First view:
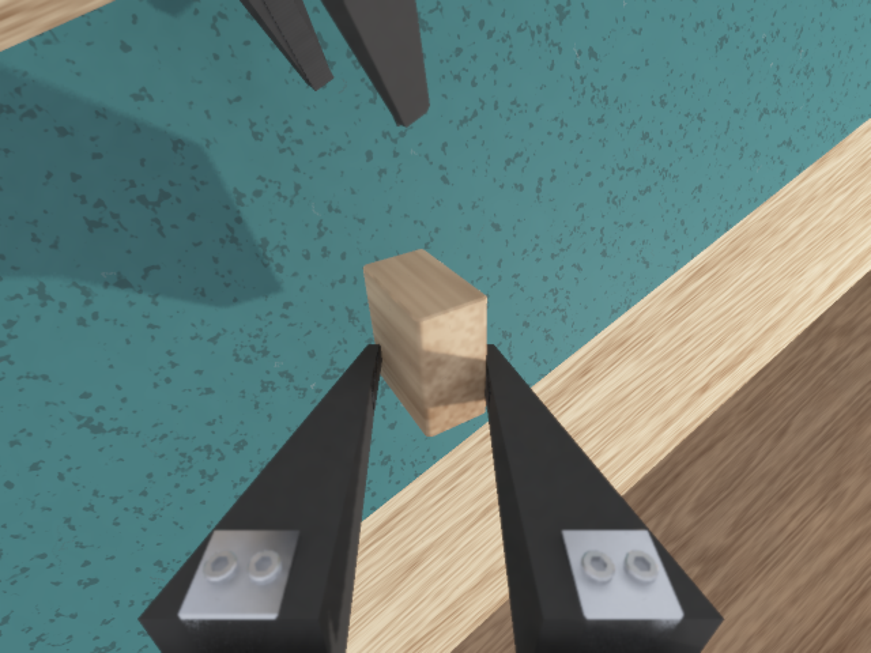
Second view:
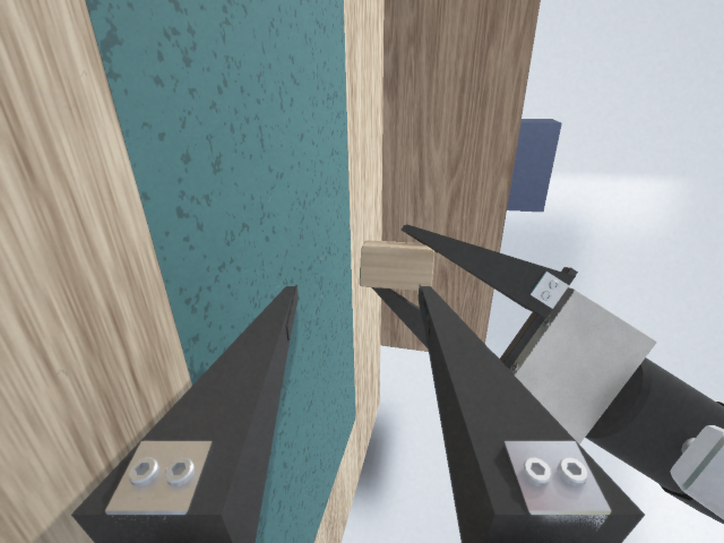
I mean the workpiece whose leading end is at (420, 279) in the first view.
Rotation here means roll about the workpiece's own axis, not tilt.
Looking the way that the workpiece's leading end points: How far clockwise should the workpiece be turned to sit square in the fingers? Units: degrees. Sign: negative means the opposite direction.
-29

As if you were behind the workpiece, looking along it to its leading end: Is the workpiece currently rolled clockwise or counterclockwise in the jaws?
clockwise
